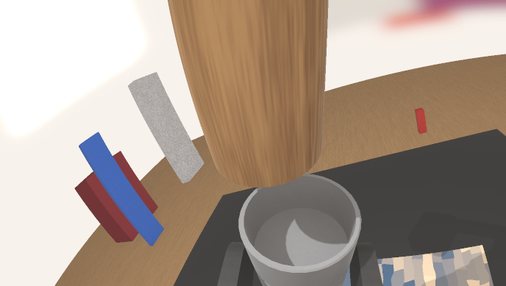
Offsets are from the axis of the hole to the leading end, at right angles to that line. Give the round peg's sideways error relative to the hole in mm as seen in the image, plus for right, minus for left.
-6.1 mm

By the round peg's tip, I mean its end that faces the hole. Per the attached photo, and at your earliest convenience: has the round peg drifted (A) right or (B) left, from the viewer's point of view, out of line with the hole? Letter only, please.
B

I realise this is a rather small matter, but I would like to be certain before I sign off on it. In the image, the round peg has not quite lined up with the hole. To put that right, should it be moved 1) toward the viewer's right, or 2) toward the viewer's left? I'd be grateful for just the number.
1

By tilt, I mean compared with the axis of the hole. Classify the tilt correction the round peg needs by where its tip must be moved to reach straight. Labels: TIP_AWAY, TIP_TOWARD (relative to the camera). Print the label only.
TIP_TOWARD

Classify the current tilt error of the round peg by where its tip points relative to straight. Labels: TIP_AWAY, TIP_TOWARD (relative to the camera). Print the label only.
TIP_AWAY

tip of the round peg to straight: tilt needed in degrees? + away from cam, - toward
-4.8°

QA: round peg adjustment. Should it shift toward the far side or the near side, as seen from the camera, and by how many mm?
Near side, 11.2 mm

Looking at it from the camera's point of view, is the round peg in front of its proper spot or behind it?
behind
